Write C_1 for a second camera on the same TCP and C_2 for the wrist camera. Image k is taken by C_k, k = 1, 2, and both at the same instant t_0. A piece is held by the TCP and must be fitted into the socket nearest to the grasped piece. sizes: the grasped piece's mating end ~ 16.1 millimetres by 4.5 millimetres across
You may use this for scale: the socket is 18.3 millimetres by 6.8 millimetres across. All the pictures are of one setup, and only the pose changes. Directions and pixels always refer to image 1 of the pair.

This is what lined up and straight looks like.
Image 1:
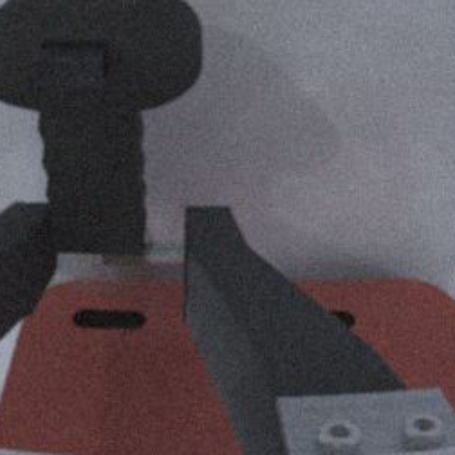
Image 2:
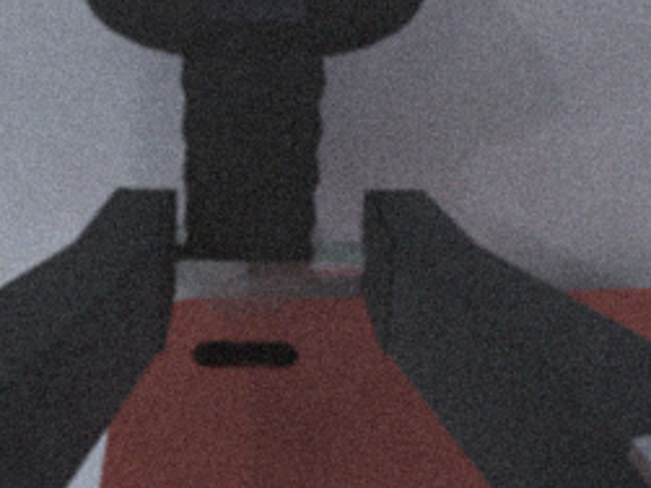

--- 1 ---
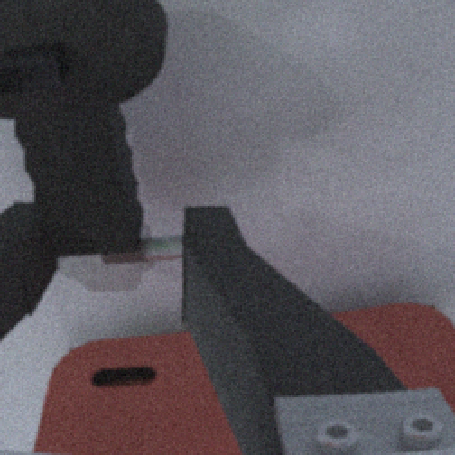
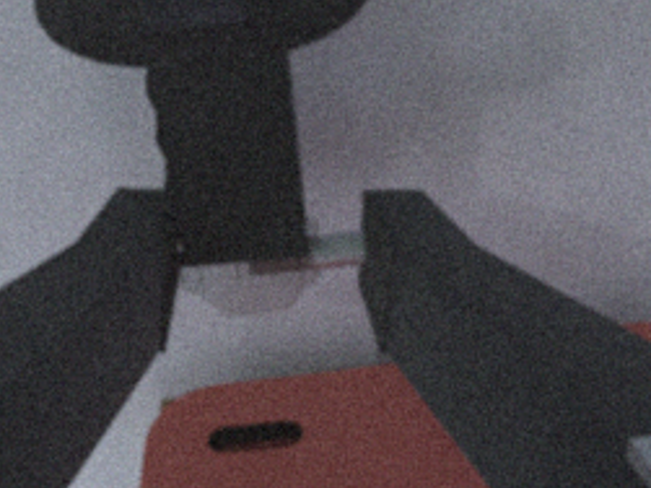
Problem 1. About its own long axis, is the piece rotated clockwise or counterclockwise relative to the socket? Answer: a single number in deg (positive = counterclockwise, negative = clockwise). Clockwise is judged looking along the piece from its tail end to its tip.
0
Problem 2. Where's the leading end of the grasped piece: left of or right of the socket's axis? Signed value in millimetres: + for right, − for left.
4.6
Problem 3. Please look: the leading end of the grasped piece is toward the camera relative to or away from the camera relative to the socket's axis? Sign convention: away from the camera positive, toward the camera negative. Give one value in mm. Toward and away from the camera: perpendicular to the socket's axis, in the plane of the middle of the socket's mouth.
-1.9
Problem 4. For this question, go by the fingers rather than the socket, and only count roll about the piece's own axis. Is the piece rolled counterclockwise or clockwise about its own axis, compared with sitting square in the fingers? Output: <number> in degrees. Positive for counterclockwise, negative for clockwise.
0
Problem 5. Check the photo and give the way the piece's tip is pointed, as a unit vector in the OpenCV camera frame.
[0.16, 0.88, 0.45]

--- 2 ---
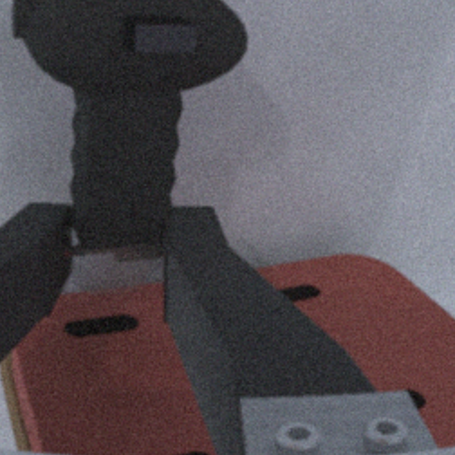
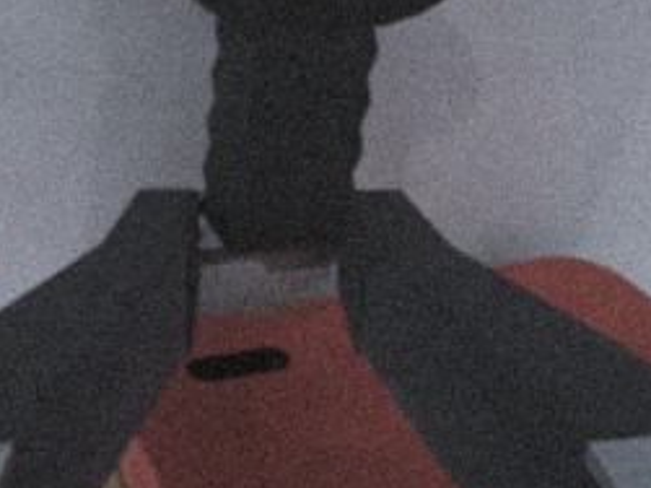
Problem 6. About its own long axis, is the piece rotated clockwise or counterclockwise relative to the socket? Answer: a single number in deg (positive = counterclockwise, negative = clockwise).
-1
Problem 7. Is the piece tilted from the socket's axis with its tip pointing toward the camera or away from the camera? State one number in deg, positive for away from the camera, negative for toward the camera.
0
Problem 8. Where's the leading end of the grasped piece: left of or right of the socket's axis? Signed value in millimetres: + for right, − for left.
2.4
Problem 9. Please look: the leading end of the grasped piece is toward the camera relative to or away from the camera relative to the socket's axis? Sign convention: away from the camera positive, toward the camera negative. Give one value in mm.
1.2
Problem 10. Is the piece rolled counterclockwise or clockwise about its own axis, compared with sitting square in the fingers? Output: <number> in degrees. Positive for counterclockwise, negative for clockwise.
22
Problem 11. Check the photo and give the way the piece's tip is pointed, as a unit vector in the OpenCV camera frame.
[-0.07, 0.95, 0.32]

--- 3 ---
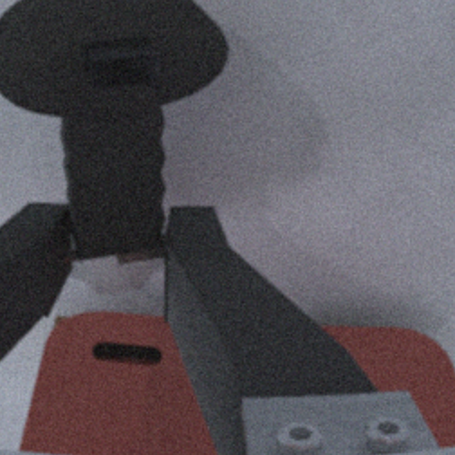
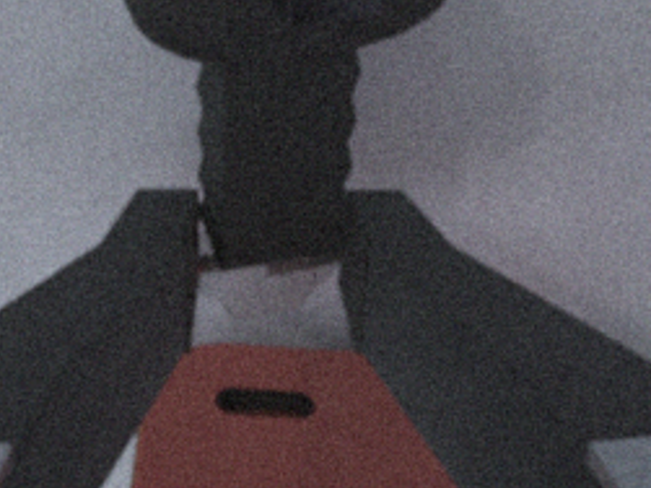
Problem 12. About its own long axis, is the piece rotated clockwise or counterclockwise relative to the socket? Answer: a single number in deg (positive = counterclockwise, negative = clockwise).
16
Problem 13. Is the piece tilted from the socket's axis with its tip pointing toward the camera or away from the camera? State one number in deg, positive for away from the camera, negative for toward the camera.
0
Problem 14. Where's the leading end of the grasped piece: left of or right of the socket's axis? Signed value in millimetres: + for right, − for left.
-2.9
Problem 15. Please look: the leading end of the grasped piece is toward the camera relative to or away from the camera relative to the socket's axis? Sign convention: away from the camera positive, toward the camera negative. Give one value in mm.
0.2
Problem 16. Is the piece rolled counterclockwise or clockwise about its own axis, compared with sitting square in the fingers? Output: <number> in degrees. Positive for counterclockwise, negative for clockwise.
16
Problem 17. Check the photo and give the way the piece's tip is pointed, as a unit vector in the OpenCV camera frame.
[0.03, 0.89, 0.46]

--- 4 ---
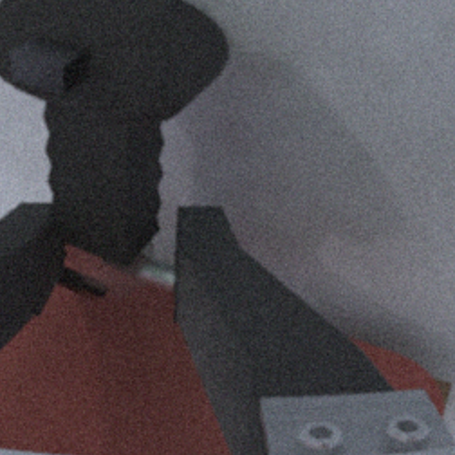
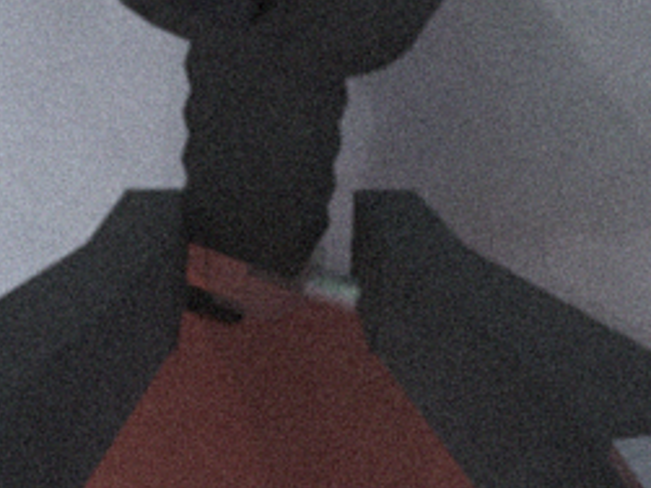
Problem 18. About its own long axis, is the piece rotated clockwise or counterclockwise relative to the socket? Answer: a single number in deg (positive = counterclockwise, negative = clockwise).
3
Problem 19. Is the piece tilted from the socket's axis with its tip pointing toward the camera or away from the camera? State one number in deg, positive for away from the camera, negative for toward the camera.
2
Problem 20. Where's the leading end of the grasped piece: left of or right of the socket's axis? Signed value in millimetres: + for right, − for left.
7.5
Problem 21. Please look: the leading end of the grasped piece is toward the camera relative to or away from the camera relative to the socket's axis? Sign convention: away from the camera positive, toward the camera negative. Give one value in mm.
-6.5
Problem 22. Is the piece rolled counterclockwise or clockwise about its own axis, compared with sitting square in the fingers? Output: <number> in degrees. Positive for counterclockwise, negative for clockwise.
-26
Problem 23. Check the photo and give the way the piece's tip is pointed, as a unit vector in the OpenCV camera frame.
[-0.02, 0.88, 0.48]

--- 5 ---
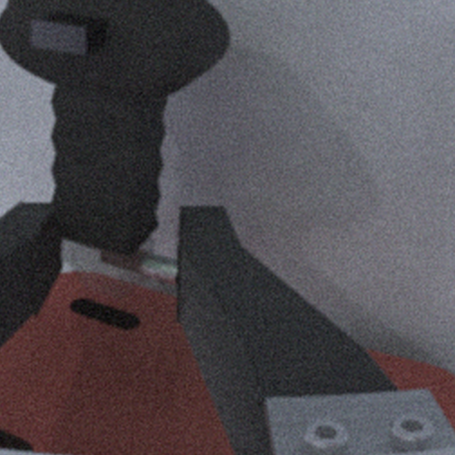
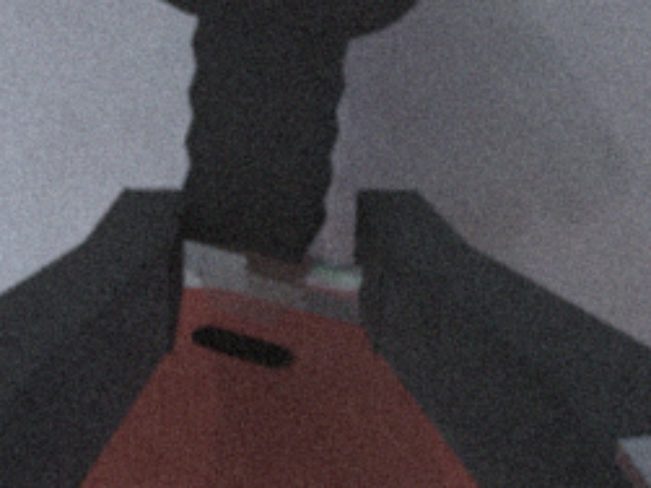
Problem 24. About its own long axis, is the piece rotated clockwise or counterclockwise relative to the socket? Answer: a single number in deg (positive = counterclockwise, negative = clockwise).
0
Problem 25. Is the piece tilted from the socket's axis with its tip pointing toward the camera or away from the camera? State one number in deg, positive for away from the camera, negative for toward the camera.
0
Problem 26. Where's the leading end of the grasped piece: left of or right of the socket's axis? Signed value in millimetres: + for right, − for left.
-0.2
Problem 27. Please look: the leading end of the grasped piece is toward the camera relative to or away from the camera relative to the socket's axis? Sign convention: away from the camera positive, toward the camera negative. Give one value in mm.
-0.3
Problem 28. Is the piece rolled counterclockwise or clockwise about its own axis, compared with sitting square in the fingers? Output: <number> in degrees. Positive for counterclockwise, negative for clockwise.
-21
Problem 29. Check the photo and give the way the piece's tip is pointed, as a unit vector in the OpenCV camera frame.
[-0.05, 0.94, 0.34]
